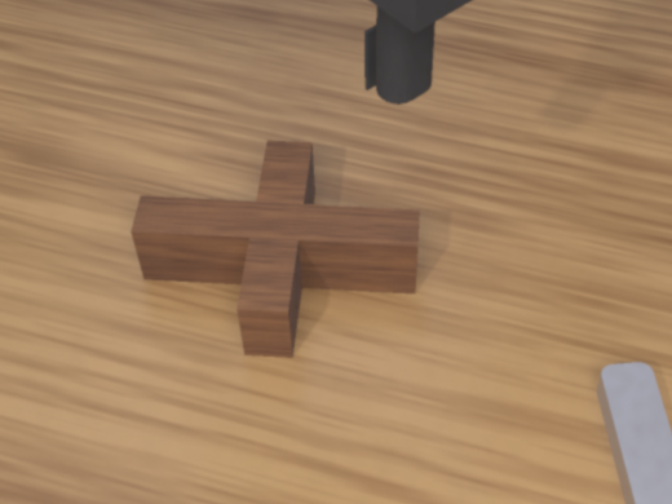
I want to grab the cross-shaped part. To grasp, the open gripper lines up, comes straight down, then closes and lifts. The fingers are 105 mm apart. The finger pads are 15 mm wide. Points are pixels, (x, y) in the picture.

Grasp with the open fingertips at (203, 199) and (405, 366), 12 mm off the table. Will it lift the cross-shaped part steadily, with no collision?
Yes.
